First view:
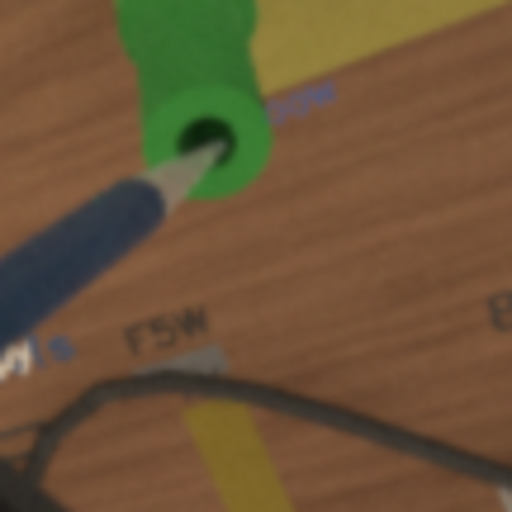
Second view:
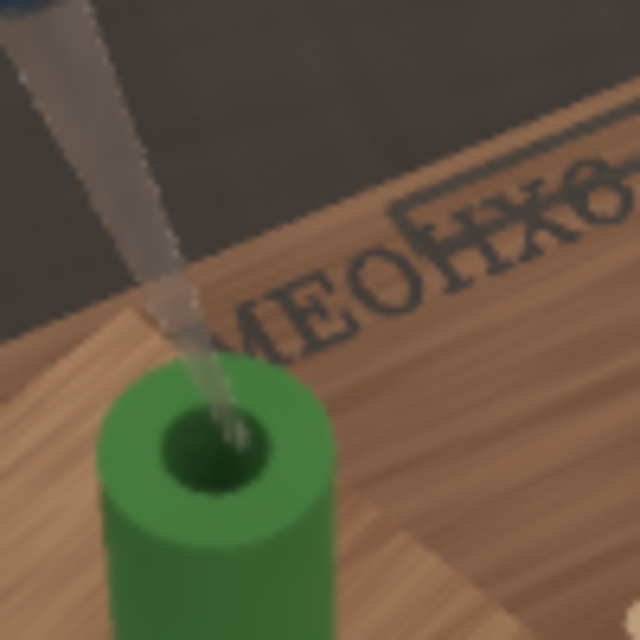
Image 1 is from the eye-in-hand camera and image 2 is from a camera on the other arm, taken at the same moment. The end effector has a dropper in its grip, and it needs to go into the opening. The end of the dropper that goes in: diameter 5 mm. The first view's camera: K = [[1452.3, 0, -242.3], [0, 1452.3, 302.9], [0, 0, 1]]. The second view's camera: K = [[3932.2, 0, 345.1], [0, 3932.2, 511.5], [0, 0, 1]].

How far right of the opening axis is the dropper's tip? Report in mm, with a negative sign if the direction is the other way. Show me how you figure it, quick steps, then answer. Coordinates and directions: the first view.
Leading end at x=219, y=146, opening at x=206, y=143
Gap along the axis ≈ 0.3 mm
Pushed straight in, it lands at x=219, y=145
Its miss has a component of 12.6 px right
Scale that way ≈ 10.0 px/mm
Offset = 12.6 / 10.0 = 1.3 mm
=> 1.3
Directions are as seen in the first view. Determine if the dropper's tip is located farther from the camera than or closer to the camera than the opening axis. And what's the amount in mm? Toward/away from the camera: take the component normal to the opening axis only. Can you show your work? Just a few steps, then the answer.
The first view: leading end at x=219, y=146, opening at x=206, y=143
The second view: leading end at x=239, y=445, opening at x=215, y=448
Let g be the gap along the axis, d the offset away from the first view's camera, and s the offset to the right in the first view
s ≈ 1.3 mm
In the first view it looks 0.5 mm out along the axis: 0.4 g + 0.92 d - 0.01 s = 0.5
In the second view it looks 0.1 mm out along the axis: 0.58 g - 0.79 d + 0.19 s = 0.1
Solving: g = 0.3 mm, d = 0.4 mm
=> farther, 0.4 mm
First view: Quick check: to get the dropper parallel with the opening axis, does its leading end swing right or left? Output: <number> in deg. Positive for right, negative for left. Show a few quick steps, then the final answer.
Leading end at x=219, y=146
50 mm back along its center line: x=73, y=251
If it were straight, that would be at x=265, y=406
The difference has a component of 161.8 px left
At about 13.65 px/mm, that's 161.8 / 13.65 = 11.9 mm
Its tail end leans asin(11.9 / 50) = 14° that way, so its leading end points right
=> -14
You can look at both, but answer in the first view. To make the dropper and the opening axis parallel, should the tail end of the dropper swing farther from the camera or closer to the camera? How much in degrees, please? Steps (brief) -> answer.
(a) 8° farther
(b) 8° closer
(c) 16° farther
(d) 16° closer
Leading end at x=219, y=146
50 mm back along its center line: x=73, y=251
If it were straight, that would be at x=265, y=406
The difference has a component of 158.7 px closer to the camera
At about 11.43 px/mm, that's 158.7 / 11.43 = 13.9 mm
Its tail end leans asin(13.9 / 50) = 16° that way, so its leading end points farther from the camera
=> c
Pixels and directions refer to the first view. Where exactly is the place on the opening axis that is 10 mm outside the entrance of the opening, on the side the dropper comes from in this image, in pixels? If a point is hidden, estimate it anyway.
x=212, y=183
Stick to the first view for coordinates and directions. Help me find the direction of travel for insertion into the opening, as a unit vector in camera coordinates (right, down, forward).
[0.20, -0.49, 0.85]
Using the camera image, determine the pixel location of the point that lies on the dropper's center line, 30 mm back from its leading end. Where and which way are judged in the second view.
x=44, y=21
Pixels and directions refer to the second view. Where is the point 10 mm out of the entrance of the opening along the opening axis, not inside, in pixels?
x=210, y=338
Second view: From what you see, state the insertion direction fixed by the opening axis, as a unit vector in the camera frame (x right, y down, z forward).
[0.00, 0.57, 0.82]
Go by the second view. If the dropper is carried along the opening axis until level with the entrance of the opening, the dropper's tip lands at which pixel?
x=239, y=449
